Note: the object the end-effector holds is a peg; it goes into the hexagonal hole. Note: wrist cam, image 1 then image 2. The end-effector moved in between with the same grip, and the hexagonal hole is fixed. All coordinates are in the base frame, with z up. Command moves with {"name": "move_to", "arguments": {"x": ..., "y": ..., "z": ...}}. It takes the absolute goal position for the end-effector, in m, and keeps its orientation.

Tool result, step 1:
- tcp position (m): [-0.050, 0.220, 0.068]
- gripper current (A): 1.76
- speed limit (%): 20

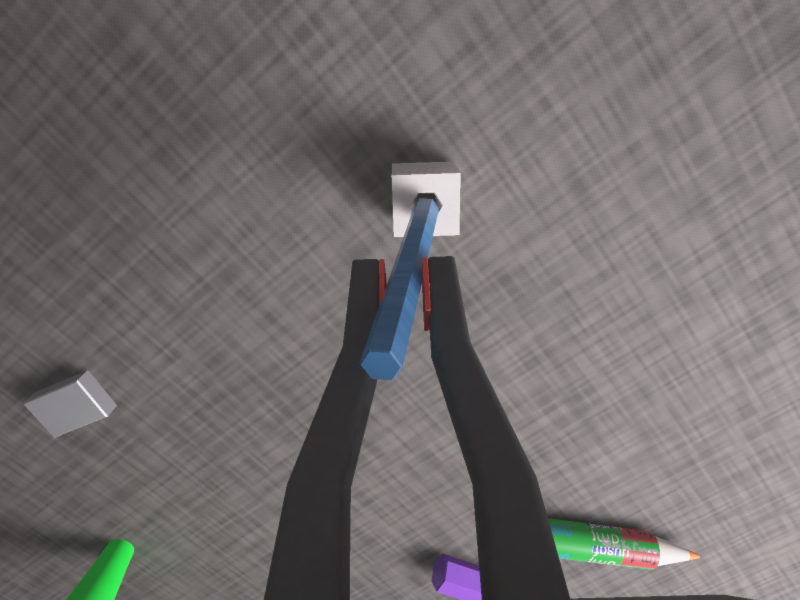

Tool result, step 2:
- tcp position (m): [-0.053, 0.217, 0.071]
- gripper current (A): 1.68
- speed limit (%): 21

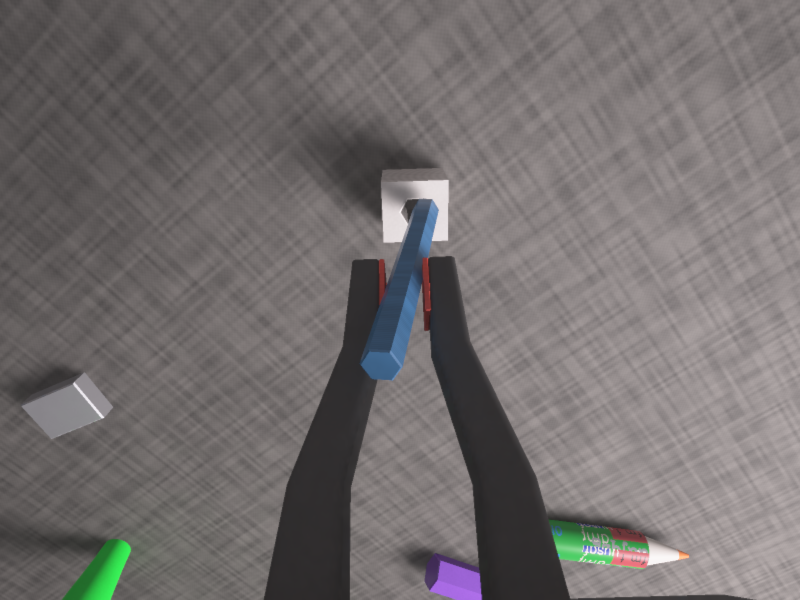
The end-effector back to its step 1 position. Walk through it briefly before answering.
Now at [-0.053, 0.217, 0.071]
Move by [0.003, 0.003, -0.003]
x: -0.053 + 0.003 = -0.050
y: 0.217 + 0.003 = 0.220
z: 0.071 - 0.003 = 0.068
Answer: {"name": "move_to", "arguments": {"x": -0.050, "y": 0.220, "z": 0.068}}
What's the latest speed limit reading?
21%
